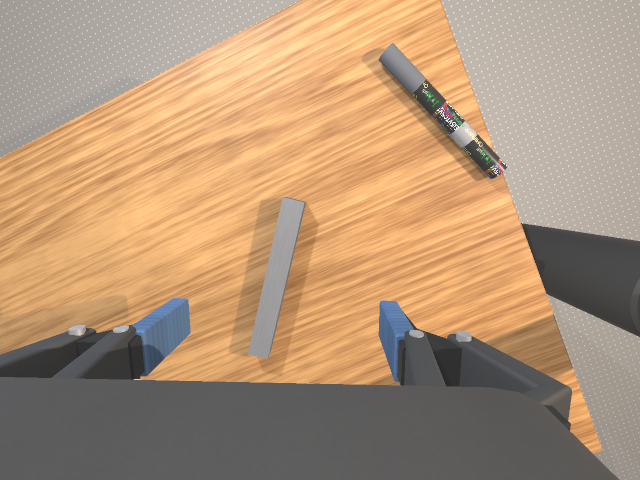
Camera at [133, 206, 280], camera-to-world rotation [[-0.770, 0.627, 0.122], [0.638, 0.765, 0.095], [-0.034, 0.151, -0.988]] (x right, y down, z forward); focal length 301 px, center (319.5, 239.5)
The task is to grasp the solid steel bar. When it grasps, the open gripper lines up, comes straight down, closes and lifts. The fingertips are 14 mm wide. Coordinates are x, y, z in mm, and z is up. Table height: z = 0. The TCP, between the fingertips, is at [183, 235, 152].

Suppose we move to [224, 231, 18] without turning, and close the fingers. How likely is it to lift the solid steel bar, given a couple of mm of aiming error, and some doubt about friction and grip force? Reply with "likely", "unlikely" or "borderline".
borderline

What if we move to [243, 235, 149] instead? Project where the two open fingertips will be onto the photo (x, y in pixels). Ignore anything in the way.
[105, 386] and [279, 389]

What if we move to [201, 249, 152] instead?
[183, 361] and [367, 364]

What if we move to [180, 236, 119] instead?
[223, 290] and [375, 292]
